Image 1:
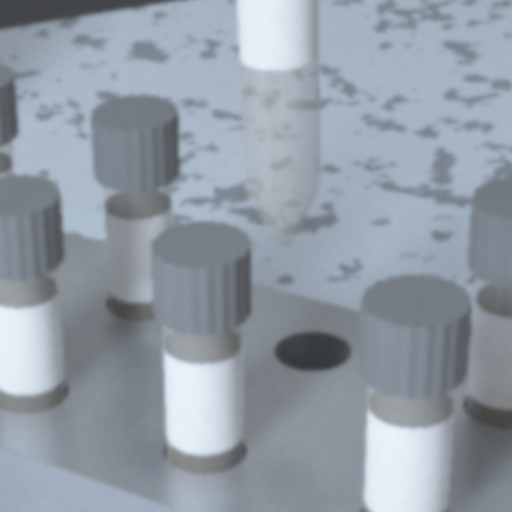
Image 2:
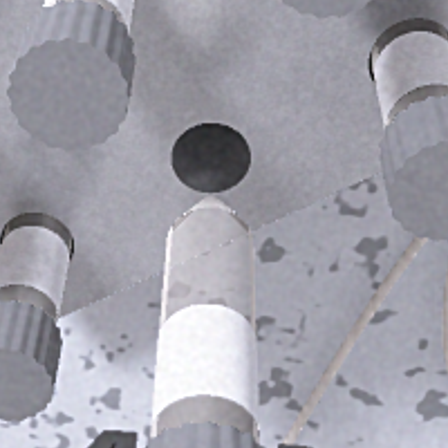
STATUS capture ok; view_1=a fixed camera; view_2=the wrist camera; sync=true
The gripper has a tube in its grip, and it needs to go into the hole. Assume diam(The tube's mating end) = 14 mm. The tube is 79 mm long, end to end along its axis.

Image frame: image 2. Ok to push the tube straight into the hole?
Not yet. Swing the tube's tail end 2° away from the viewer, pivoting on its leading end. Shift the tube 6 mm away from the viewer. Then slide it straight in.
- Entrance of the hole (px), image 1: (312, 351)
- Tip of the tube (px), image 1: (284, 242)
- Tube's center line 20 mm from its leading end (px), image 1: (281, 148)
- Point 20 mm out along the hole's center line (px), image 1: (314, 263)
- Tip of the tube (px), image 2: (211, 204)
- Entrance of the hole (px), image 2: (210, 158)
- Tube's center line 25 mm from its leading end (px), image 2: (208, 289)
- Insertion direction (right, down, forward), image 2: [0.07, -0.66, 0.75]
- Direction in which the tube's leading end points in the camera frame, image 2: [0.07, -0.63, 0.77]
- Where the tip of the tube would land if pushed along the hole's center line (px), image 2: (213, 128)
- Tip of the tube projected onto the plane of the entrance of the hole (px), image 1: (283, 359)
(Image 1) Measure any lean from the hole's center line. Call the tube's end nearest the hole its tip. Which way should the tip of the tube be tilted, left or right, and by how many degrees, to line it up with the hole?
Left, 2 degrees
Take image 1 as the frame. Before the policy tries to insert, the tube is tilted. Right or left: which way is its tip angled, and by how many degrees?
Right, 2 degrees
